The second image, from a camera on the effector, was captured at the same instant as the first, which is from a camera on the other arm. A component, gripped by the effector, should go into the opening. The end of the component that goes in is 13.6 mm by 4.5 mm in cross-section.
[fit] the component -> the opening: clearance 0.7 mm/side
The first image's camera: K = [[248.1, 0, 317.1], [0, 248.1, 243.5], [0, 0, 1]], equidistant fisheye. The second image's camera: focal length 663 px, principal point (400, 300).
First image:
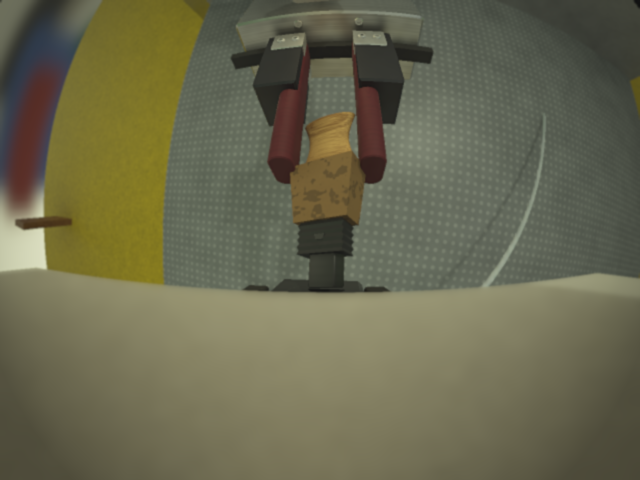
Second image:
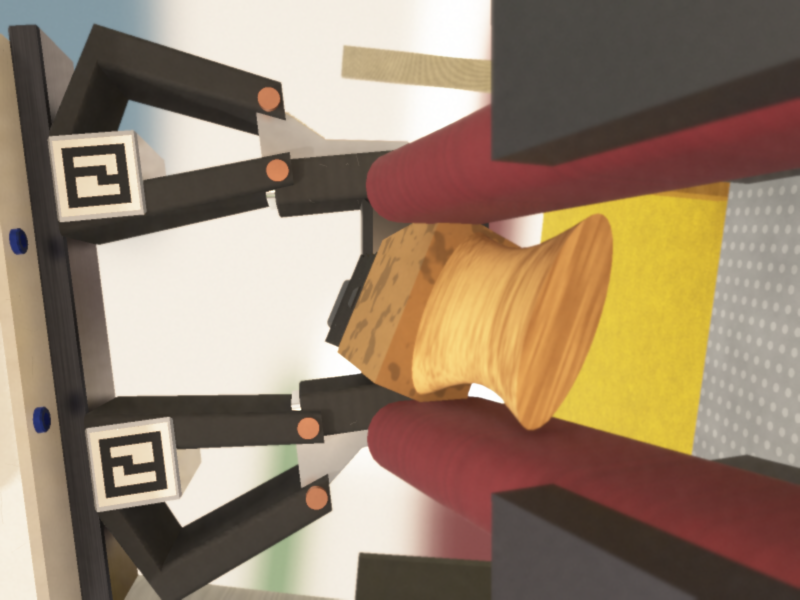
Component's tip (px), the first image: (323, 287)
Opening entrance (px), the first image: (325, 290)
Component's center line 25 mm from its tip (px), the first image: (326, 219)
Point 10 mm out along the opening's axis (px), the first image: (326, 265)
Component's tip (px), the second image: (343, 305)
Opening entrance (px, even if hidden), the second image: (397, 305)
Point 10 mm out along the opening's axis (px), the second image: (401, 305)
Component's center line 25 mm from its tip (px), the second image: (391, 308)
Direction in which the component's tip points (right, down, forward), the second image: [-0.41, -0.01, 0.91]
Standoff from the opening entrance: 4.3 mm
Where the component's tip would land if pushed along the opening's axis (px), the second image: (343, 305)
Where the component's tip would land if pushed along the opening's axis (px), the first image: (323, 299)
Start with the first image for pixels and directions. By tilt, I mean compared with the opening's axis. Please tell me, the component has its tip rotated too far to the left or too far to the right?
Too far to the left.
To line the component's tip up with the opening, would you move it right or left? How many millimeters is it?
0.9 mm right
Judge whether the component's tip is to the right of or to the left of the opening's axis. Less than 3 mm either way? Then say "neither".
neither
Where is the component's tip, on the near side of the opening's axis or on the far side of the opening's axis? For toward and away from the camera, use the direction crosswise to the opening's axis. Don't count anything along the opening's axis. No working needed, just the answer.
Near side
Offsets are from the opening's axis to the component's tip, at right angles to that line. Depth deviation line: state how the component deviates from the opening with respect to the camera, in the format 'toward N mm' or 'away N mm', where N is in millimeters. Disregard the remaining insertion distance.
toward 11.5 mm
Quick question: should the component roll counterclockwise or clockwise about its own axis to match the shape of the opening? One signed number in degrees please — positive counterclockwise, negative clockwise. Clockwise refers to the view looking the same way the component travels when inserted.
+24.0
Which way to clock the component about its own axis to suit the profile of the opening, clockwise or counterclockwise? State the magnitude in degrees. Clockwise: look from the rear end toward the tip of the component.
24.0 degrees counterclockwise
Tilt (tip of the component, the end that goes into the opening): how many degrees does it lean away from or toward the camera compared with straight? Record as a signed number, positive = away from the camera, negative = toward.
-19.2°
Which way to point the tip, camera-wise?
Away from the camera.
